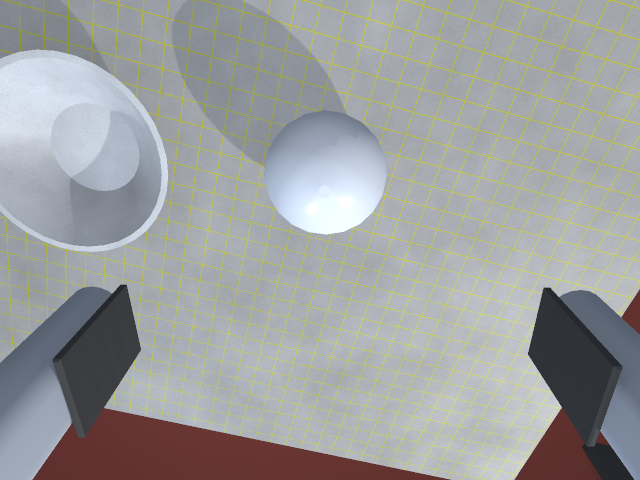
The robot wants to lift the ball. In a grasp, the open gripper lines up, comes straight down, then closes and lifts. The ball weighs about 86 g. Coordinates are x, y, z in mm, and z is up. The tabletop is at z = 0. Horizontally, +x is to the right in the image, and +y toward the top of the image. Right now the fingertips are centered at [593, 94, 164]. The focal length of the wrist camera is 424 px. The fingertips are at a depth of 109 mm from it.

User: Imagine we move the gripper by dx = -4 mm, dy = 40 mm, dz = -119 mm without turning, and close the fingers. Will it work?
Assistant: No.
